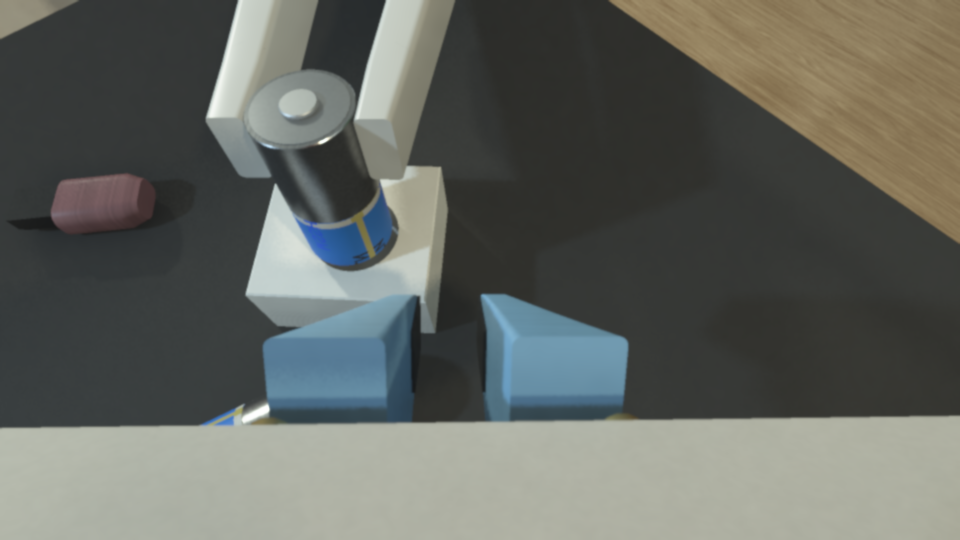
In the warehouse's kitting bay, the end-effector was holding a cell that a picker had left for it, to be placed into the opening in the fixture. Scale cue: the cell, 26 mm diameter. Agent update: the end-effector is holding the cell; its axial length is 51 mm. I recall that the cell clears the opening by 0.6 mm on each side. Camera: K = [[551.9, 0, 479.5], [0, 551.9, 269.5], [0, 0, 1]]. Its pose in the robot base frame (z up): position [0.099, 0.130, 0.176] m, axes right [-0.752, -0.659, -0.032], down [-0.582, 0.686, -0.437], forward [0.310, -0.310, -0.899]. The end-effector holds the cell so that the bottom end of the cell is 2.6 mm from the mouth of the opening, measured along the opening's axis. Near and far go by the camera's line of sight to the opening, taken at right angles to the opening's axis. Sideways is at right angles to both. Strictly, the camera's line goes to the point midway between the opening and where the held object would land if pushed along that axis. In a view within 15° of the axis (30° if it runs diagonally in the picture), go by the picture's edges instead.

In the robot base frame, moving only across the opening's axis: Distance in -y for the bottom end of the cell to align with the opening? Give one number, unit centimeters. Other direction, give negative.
0.11
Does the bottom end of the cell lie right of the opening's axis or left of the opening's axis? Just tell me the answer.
Left
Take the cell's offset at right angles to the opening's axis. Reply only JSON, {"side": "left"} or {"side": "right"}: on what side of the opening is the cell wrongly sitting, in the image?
{"side": "left"}
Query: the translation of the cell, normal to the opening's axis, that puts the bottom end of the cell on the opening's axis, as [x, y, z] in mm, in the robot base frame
[-0.3, -1.1, 0.0]
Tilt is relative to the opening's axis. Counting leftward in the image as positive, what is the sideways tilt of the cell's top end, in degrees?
-2°
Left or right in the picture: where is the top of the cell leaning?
Right
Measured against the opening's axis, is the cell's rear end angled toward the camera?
No
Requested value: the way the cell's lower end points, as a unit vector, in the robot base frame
[-0.06, 0.06, -1.00]
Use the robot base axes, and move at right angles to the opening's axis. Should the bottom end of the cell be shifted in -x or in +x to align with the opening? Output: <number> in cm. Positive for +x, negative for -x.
-0.03
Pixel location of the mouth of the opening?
(355, 232)
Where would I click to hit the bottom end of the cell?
(350, 230)
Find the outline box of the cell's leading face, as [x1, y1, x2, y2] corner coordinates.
[308, 196, 392, 266]
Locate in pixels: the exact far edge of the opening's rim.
(340, 200)
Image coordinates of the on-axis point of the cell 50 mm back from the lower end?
(299, 106)
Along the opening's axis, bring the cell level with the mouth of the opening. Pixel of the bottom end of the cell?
(352, 234)
